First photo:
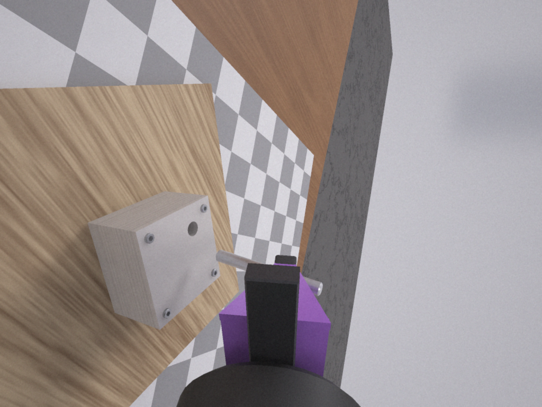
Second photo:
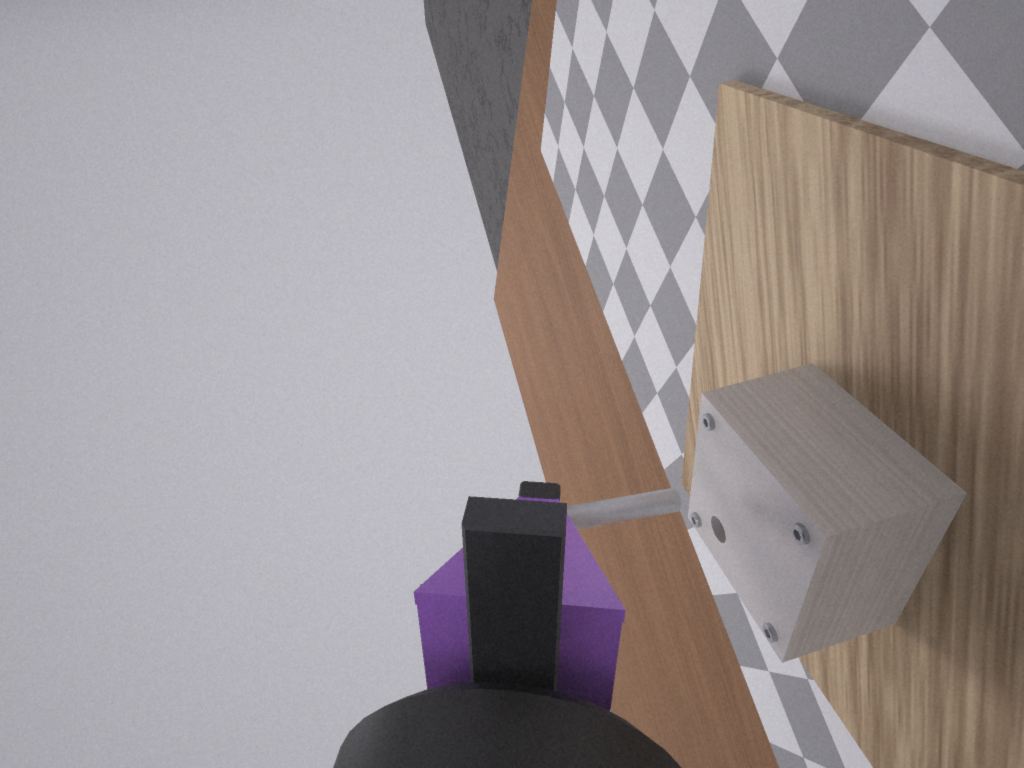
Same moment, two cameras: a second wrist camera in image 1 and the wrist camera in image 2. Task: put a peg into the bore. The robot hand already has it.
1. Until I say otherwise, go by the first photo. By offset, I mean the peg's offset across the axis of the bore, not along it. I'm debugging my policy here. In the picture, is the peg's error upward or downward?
Downward
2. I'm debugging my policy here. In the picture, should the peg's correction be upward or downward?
Upward
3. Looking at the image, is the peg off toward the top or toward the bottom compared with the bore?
It's off toward the bottom of the image.
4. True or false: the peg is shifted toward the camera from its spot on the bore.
False
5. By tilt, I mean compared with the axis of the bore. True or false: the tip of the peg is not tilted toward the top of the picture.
False
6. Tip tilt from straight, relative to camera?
5.3° toward the camera.
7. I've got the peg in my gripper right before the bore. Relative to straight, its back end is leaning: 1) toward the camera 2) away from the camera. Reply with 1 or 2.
2
